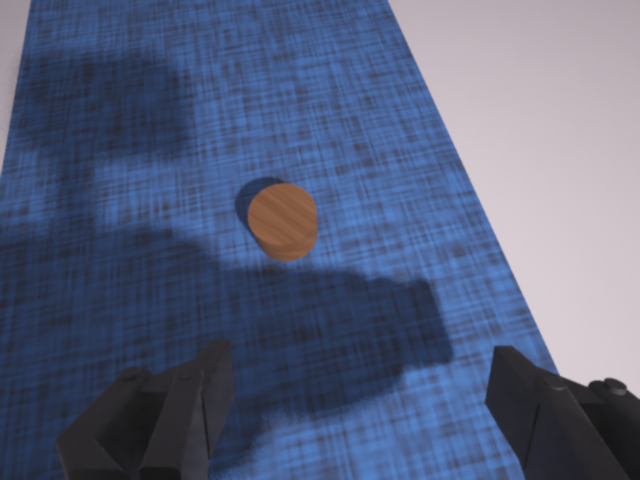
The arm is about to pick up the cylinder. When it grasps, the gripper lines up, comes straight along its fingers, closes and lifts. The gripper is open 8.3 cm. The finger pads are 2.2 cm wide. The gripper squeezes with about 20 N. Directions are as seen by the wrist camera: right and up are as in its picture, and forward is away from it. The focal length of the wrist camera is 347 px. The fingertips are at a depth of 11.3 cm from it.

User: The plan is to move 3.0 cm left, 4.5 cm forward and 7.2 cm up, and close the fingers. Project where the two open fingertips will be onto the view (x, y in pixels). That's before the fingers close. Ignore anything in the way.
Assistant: (191, 175) and (374, 176)

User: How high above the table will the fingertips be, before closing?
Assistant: 2.8 cm

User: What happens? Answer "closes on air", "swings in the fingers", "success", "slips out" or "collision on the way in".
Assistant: slips out
